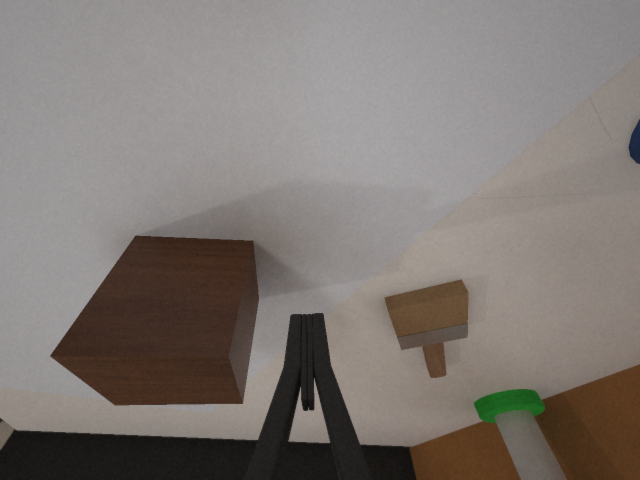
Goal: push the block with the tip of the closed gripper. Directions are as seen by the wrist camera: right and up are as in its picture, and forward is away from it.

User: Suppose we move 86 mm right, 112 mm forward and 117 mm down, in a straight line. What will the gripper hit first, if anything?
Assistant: Nothing
